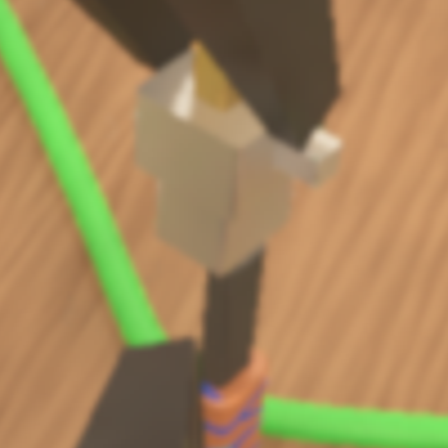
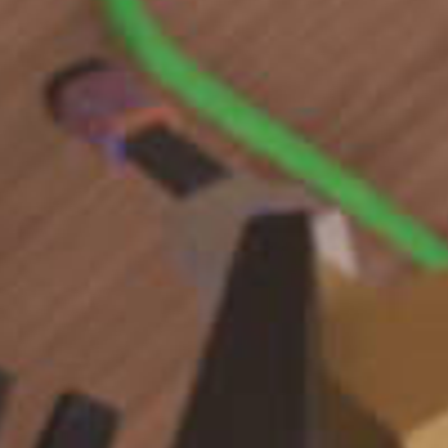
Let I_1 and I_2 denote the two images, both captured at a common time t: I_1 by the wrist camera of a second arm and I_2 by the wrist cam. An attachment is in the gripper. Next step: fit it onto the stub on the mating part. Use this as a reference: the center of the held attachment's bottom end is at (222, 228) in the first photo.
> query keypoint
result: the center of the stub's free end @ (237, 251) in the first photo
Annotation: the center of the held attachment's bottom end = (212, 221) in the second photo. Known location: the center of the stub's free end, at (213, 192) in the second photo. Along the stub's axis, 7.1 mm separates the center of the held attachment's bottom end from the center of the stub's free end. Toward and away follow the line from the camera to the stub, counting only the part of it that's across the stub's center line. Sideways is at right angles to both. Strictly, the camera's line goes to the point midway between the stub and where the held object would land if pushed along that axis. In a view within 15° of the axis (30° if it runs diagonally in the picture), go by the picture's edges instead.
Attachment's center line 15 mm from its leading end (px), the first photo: (230, 140)
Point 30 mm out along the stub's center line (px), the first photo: (255, 72)
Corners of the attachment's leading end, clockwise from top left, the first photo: (152, 236), (224, 182), (291, 221), (220, 279)
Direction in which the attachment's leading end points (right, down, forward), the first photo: [-0.05, 0.65, 0.76]
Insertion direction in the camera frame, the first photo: [-0.04, 0.65, 0.76]
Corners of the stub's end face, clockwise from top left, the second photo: (186, 190), (233, 167), (240, 194), (194, 217)
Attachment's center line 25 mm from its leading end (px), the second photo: (300, 291)
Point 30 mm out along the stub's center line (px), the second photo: (317, 270)
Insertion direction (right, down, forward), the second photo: [-0.51, -0.34, 0.79]
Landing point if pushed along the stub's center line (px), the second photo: (191, 204)
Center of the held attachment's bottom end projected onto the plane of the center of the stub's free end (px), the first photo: (218, 267)
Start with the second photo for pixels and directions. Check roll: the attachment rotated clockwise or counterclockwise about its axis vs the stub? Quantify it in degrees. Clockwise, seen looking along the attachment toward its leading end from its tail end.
0.0 degrees
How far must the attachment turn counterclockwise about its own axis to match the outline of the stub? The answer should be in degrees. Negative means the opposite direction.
0.0
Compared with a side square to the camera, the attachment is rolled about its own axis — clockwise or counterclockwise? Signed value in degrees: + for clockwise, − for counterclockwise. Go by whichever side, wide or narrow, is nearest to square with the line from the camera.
29.8
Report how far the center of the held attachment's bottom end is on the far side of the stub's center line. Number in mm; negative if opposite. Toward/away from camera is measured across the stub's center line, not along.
-2
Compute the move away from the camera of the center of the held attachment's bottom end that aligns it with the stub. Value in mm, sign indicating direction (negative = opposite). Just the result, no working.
2
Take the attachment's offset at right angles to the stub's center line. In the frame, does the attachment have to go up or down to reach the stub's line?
It has to go up in the frame.
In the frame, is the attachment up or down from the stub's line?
It's down from the line in the frame.
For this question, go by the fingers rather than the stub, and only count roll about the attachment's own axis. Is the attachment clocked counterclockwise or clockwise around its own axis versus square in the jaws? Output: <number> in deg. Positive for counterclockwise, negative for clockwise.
0.0
